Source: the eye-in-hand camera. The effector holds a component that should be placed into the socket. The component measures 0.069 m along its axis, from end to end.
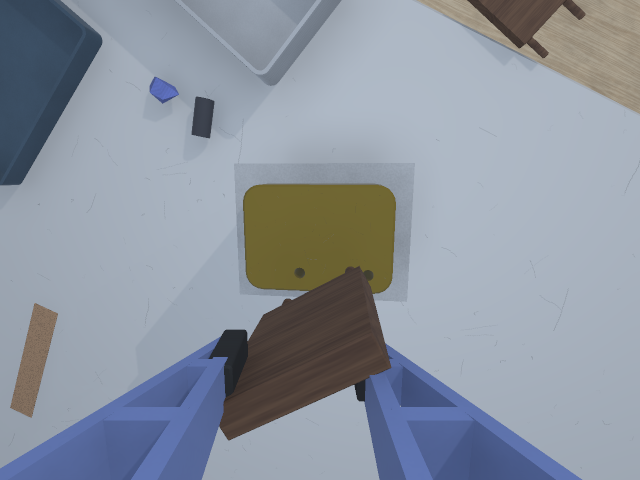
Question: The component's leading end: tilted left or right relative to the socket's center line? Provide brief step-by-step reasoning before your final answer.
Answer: Leading end at (318, 287)
50 mm back along its center line: (305, 345)
If it were straight, that would be at (298, 348)
The difference has a component of 6.7 px right
At about 3.82 px/mm, that's 6.7 / 3.82 = 1.8 mm
Its back end leans asin(1.8 / 50) = 2° that way, so its leading end points left
=> left
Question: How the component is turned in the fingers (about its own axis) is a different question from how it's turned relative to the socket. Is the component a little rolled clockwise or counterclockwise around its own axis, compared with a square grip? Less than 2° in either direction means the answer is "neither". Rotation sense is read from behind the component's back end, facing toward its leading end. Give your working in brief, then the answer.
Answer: Across its leading end, its midline runs from (284, 304) to (355, 268)
Square in the fingers, that would run from (278, 286) to (359, 288)
So it's rolled about 29° counterclockwise
=> counterclockwise
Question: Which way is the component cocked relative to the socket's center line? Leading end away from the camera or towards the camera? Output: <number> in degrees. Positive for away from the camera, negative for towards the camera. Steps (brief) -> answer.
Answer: Leading end at (318, 287)
50 mm back along its center line: (305, 345)
If it were straight, that would be at (298, 348)
The difference has a component of 4.5 px towards the camera
At about 3.46 px/mm, that's 4.5 / 3.46 = 1.3 mm
Its back end leans asin(1.3 / 50) = 1° that way, so its leading end points away from the camera
=> +1
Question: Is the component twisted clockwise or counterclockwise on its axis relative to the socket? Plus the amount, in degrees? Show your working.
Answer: Across its leading end, its midline runs from (284, 304) to (355, 268)
Matched to the socket, that would run from (278, 286) to (359, 288)
So it's rolled about 29° counterclockwise
=> counterclockwise, 29°
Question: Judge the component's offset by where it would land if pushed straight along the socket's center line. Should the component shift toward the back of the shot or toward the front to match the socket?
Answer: Toward the front
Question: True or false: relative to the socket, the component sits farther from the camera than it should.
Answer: True
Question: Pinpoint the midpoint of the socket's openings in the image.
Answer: (333, 274)
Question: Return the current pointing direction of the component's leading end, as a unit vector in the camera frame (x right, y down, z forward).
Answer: [0.09, -0.18, 0.98]
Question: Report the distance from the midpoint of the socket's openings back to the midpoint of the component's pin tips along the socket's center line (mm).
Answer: 7.1 mm
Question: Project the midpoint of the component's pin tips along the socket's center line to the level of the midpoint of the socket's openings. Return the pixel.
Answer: (320, 281)
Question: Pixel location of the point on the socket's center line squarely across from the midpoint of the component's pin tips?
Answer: (332, 279)
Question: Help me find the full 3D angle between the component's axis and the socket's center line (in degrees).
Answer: 3°
